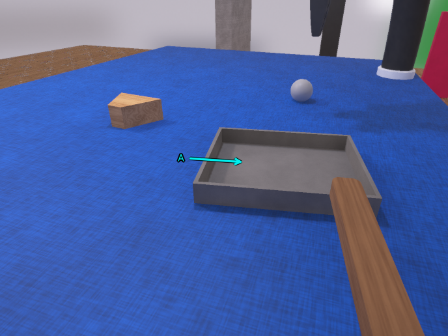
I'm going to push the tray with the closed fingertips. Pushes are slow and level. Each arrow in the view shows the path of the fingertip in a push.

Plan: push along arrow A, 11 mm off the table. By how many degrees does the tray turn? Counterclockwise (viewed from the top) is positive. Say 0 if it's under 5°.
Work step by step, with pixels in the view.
The push goes from (190, 158) to (240, 161).
In the view, it goes mostly right.
The center of mass is at (282, 168).
The push's line passes through the center of mass.
Pushing right, through the center of mass, slides it with almost no turn.
Answer: 0
